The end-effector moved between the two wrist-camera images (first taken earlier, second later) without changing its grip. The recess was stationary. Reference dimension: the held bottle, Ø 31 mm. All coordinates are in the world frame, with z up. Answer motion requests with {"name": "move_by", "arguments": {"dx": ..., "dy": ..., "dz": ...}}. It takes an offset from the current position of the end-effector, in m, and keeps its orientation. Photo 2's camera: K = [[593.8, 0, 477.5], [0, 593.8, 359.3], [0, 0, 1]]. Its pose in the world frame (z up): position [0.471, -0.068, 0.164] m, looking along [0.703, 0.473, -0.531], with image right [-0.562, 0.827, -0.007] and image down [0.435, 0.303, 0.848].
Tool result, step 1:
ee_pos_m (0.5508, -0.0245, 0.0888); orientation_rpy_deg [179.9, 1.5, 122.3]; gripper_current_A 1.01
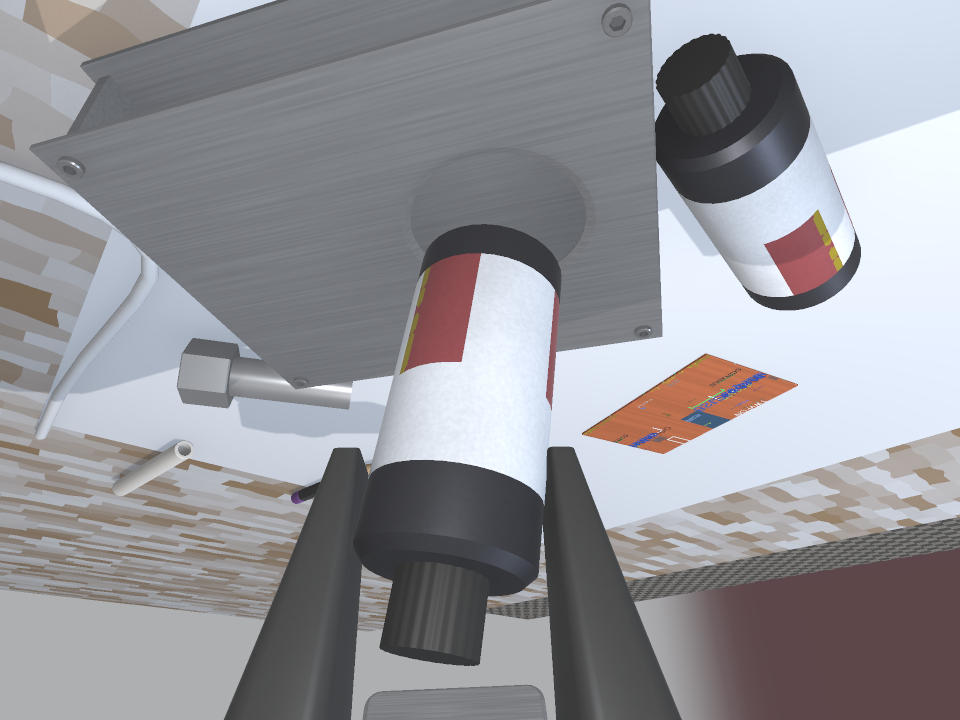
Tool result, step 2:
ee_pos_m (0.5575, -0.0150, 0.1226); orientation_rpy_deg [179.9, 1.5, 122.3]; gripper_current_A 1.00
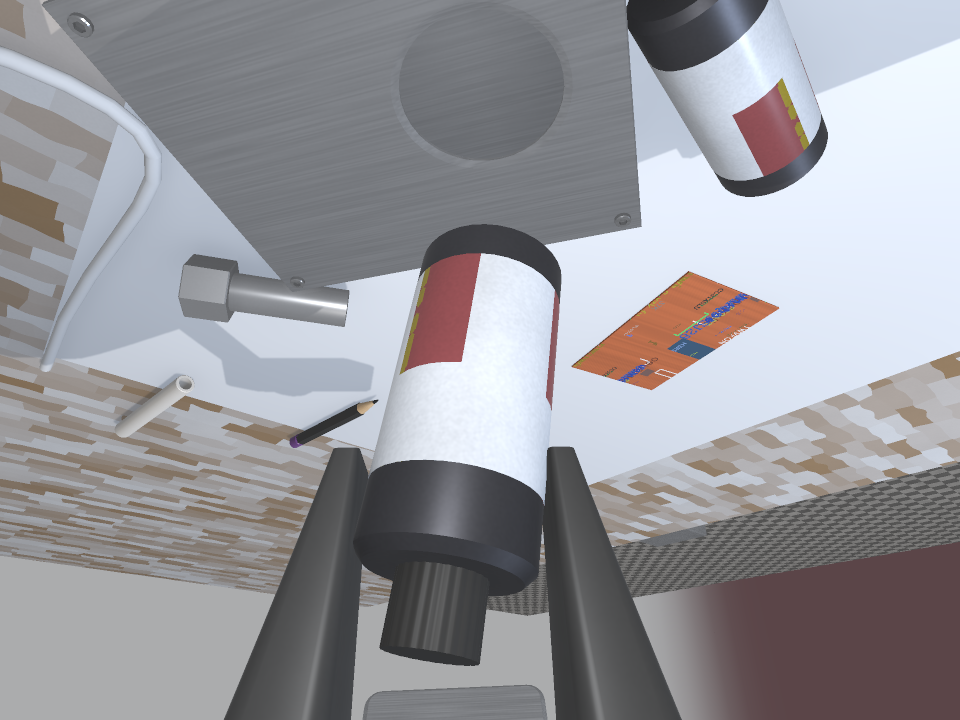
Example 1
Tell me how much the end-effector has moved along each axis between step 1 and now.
(0.0067, 0.0095, 0.0338)

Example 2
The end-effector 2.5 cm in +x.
{"name": "move_by", "arguments": {"dx": 0.0250, "dy": 0.0000, "dz": 0.0000}}
